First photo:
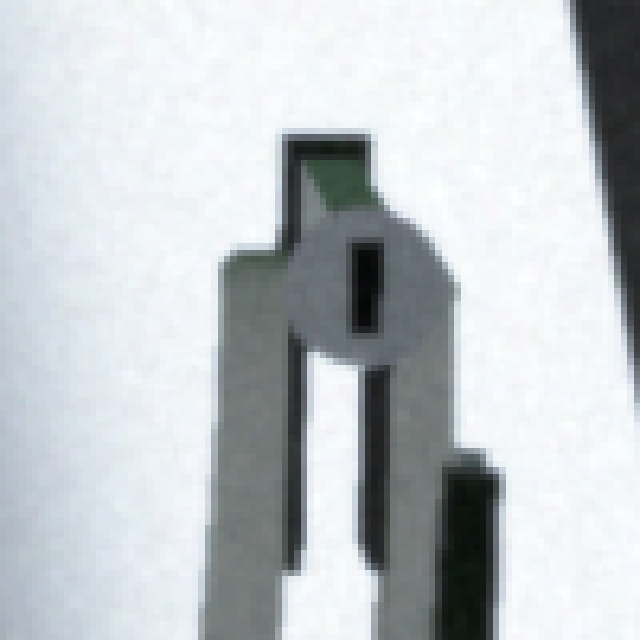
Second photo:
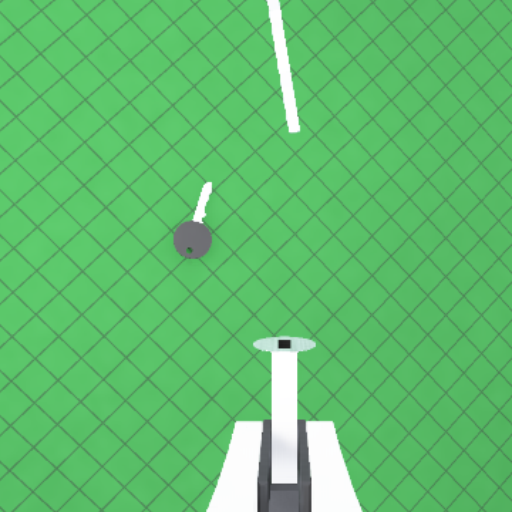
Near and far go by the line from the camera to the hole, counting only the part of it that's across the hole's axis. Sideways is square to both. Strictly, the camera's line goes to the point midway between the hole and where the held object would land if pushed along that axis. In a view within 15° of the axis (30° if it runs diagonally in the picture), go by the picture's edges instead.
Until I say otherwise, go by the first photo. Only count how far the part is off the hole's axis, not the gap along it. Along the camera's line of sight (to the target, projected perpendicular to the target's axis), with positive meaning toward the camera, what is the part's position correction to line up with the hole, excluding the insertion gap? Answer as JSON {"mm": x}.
{"mm": 3.5}
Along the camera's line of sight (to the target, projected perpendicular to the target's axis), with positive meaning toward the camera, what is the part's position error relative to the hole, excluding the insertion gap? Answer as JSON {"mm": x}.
{"mm": -3.5}
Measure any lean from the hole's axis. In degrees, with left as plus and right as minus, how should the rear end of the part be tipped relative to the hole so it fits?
-8°
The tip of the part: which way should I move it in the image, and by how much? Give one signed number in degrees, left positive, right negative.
8°
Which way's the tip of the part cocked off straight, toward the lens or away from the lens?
Away
